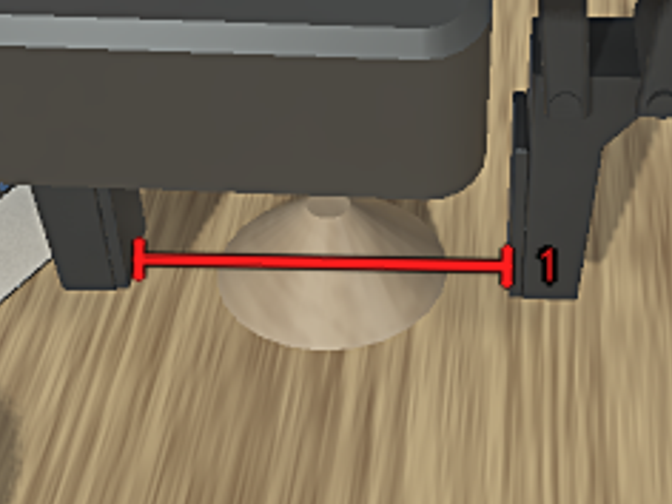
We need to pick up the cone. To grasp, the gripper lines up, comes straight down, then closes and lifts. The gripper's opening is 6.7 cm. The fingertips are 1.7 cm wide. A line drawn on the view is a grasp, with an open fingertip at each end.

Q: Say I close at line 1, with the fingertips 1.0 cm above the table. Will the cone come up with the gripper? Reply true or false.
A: false
